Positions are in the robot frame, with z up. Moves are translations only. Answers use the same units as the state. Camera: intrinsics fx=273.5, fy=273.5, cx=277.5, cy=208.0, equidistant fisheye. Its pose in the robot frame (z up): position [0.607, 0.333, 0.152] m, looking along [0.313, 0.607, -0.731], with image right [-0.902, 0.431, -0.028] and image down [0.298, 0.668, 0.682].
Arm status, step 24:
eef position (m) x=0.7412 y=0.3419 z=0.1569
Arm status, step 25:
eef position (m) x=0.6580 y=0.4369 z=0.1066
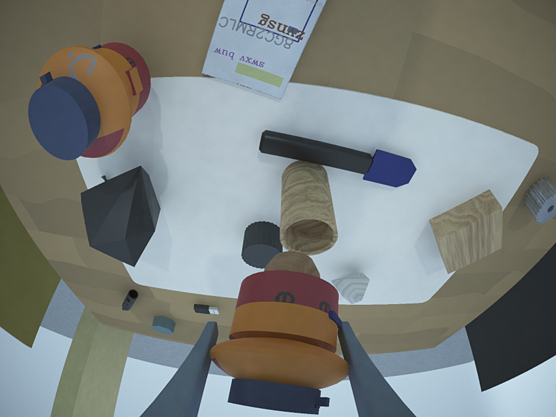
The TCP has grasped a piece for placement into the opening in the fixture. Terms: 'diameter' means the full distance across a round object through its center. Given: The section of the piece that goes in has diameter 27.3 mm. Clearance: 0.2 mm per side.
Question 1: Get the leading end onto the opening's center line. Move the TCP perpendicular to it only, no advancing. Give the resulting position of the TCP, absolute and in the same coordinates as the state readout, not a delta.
x=0.6512 y=0.4431 z=0.1066
